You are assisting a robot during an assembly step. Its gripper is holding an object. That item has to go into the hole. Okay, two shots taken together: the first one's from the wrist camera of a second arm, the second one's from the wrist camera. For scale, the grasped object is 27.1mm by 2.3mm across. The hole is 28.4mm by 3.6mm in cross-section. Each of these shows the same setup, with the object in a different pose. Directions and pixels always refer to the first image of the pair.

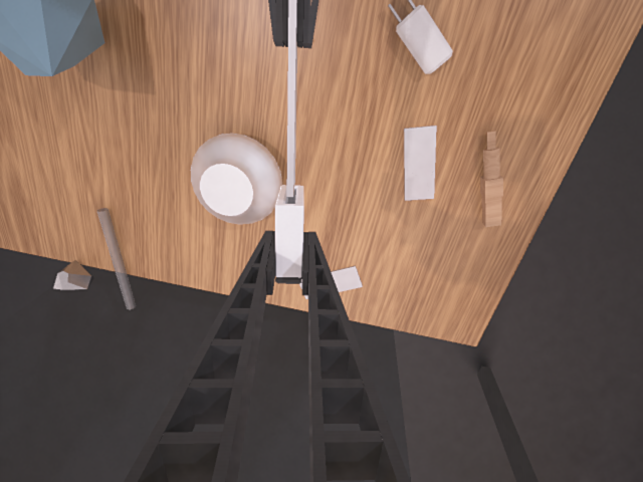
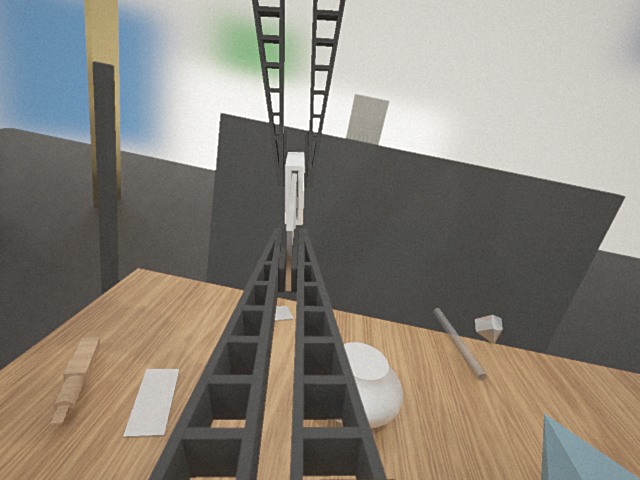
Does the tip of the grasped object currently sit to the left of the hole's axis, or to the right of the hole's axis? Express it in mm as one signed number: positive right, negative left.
0
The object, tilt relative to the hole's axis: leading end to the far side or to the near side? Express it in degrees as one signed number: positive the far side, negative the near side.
0
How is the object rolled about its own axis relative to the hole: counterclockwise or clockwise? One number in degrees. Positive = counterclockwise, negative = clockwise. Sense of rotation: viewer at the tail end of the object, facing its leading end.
0
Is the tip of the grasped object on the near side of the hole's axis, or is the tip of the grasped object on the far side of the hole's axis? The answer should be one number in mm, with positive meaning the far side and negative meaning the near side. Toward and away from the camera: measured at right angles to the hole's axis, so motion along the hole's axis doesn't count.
0

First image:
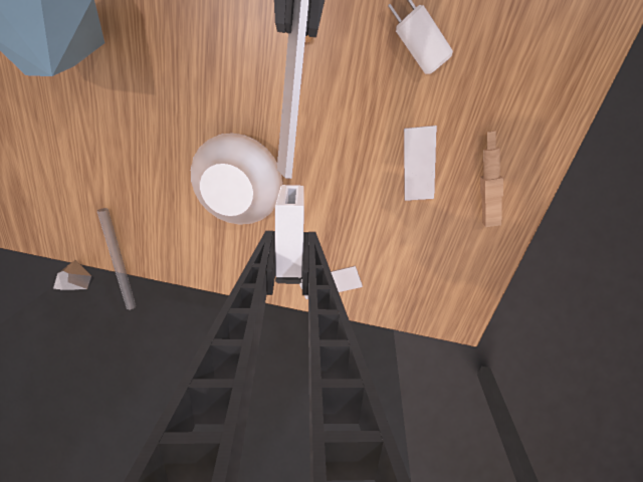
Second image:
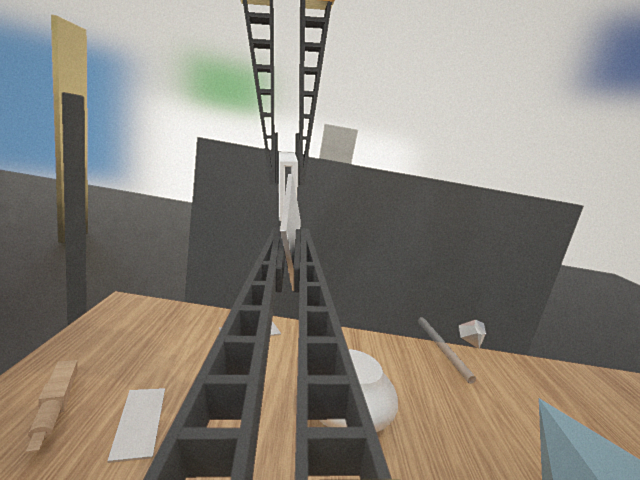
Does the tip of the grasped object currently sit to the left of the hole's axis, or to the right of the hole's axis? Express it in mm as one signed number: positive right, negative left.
-3
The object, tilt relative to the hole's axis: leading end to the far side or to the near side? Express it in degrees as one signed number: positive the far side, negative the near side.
-5
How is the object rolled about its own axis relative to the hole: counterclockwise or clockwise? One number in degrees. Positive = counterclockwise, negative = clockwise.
10
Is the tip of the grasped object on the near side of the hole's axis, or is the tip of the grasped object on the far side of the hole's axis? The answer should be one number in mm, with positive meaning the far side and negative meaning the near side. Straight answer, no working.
1

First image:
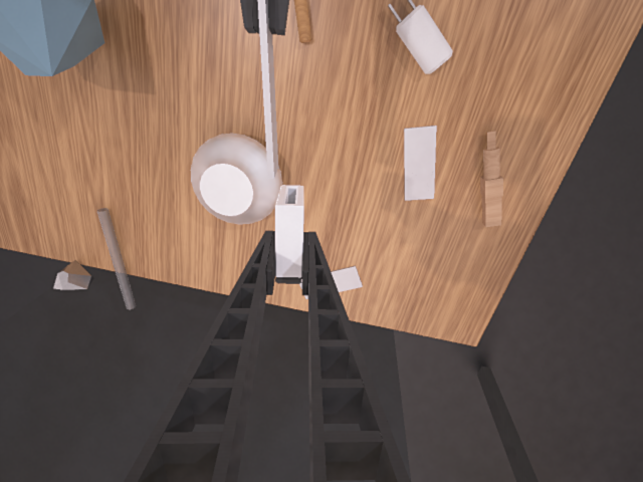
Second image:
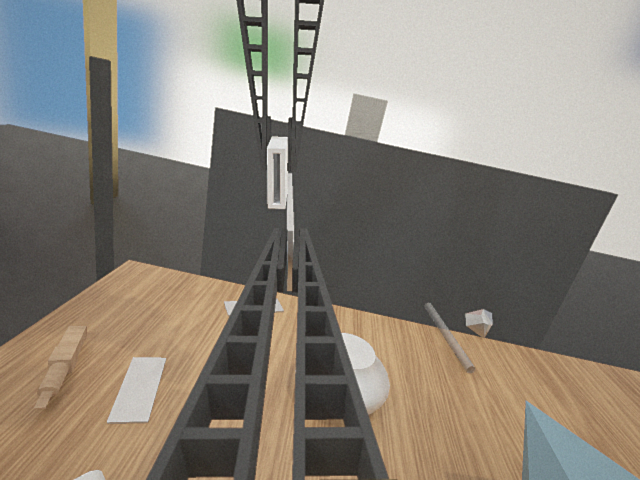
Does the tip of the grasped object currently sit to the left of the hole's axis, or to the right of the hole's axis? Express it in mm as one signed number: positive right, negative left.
-7
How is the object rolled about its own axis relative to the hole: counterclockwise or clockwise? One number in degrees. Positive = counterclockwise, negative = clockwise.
1
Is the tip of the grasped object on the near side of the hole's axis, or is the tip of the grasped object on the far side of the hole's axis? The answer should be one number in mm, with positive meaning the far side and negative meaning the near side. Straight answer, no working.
8

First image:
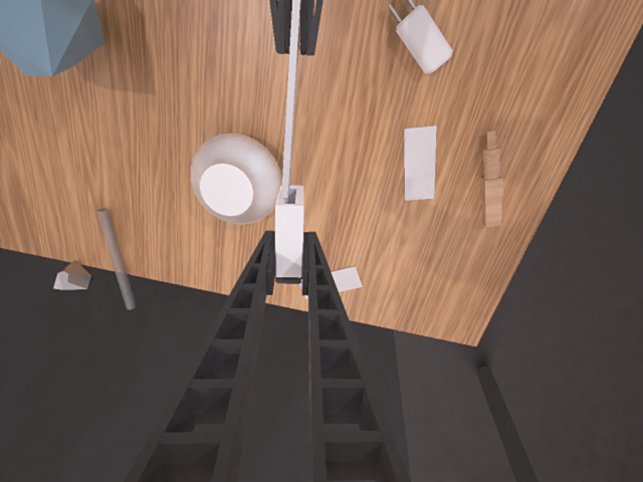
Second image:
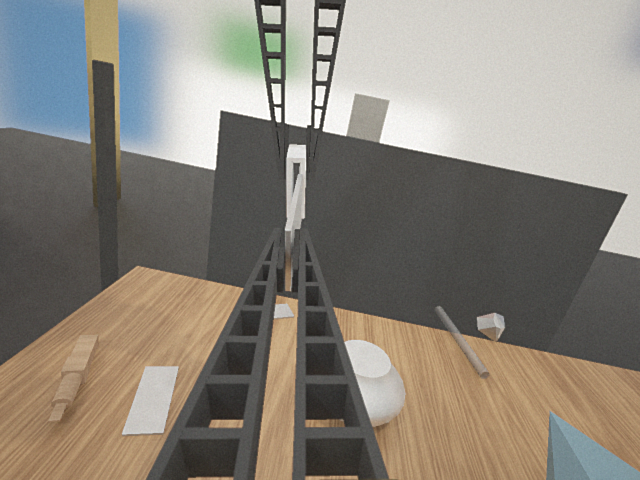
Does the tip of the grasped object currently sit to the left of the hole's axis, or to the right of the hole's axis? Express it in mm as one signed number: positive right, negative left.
-2
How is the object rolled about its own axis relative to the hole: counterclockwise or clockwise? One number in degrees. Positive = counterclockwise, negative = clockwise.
0
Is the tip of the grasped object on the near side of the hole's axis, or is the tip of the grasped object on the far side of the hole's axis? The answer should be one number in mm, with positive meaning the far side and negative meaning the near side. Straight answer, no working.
5

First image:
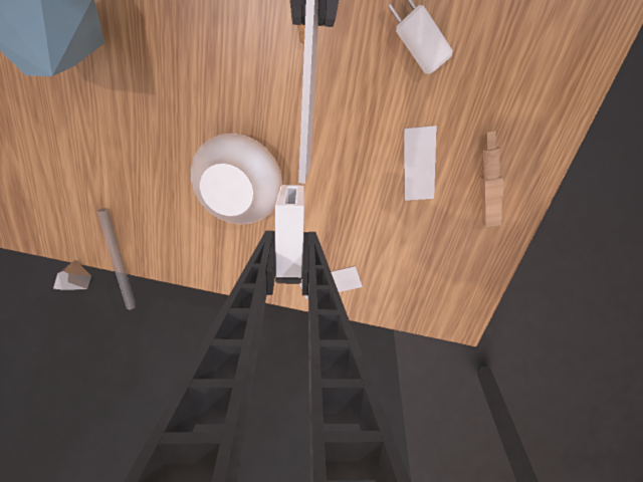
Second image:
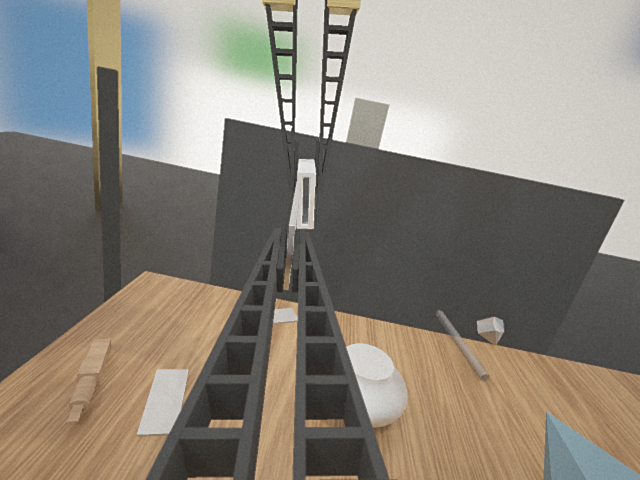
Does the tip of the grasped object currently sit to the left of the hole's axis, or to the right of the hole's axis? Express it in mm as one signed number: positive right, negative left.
5
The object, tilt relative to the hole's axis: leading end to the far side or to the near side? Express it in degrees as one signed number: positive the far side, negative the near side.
4
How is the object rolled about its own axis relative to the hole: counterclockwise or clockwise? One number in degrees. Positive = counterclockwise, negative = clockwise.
-5
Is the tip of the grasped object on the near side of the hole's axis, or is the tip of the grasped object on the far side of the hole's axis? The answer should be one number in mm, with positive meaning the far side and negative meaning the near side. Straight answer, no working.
-1
